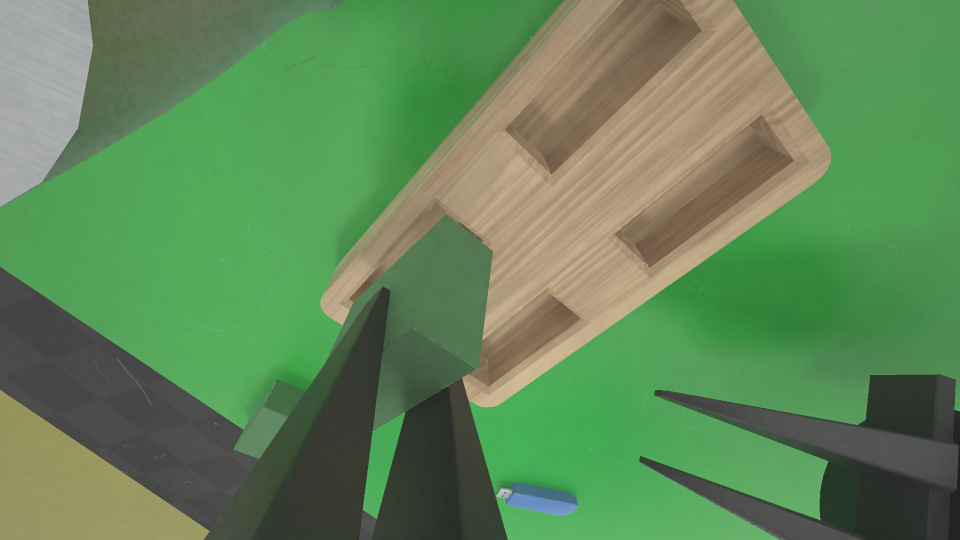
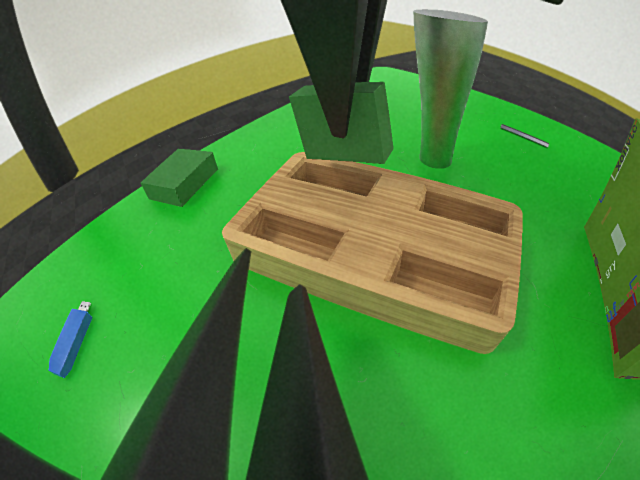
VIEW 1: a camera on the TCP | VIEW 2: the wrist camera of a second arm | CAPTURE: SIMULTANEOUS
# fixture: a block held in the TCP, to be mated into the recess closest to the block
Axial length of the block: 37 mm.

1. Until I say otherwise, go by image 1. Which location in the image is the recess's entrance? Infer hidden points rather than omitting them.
(411, 274)
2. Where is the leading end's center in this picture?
(418, 278)
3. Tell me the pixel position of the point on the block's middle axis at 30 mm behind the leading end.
(390, 365)
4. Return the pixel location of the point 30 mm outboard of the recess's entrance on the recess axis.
(397, 339)
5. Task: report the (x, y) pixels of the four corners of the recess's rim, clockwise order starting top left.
(436, 206), (483, 243), (391, 330), (347, 302)
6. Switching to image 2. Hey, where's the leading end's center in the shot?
(349, 154)
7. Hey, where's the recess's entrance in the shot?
(333, 174)
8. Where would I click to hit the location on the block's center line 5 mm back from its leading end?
(347, 145)
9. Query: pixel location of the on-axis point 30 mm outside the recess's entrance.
(329, 127)
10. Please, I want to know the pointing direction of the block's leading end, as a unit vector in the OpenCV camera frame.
[0.22, 0.72, 0.66]
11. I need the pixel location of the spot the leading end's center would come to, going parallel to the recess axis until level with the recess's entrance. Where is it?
(350, 175)
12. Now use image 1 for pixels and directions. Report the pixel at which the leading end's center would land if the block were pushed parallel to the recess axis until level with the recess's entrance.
(423, 251)
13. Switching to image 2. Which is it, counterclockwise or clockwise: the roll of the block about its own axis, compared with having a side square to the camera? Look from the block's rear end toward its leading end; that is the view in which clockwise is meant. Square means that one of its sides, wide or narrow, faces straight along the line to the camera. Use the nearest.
Clockwise
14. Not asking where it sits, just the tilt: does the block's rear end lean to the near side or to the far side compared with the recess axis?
Far side
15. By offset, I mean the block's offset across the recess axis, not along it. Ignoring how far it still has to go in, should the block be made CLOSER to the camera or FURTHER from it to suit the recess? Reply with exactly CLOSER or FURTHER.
FURTHER
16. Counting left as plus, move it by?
9.4 mm
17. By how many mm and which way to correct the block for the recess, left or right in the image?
9.4 mm left
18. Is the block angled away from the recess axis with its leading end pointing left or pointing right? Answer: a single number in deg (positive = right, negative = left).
8
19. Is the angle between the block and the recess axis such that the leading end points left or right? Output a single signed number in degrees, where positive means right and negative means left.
8
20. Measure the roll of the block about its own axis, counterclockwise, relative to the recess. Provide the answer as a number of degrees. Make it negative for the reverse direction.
0
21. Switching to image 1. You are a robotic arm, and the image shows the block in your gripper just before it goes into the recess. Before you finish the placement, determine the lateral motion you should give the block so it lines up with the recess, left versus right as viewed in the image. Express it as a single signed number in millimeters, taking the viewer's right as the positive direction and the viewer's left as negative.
-2.0 mm
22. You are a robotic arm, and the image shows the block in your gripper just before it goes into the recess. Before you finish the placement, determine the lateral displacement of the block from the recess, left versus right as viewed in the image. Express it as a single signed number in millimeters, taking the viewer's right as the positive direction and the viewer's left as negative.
+2.0 mm
